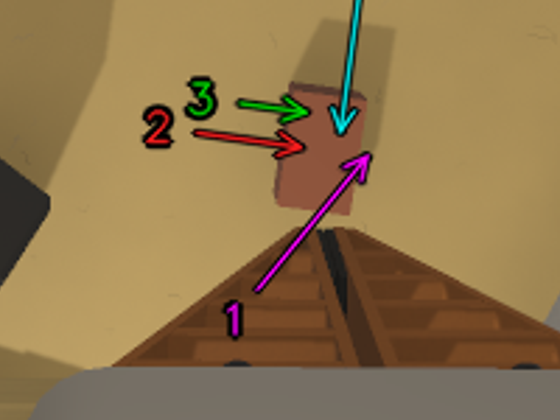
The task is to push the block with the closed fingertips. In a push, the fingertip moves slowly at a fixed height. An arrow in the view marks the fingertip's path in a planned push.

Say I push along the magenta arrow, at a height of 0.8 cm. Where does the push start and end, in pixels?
From (257, 289) to (366, 156)

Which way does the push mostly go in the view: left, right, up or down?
up

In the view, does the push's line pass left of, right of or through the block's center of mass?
Right of it

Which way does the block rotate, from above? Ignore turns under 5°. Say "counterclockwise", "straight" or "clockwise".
counterclockwise
